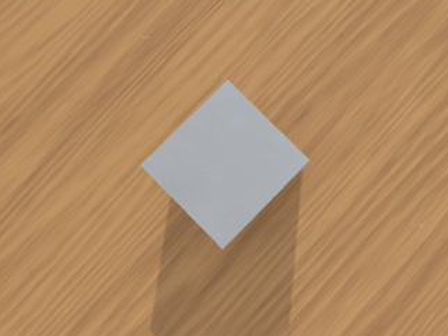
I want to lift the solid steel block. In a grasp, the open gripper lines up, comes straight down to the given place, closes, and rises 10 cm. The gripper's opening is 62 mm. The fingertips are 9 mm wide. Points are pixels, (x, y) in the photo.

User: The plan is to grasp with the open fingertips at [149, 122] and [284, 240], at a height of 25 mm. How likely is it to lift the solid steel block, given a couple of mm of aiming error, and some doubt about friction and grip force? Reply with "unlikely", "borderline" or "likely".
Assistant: likely
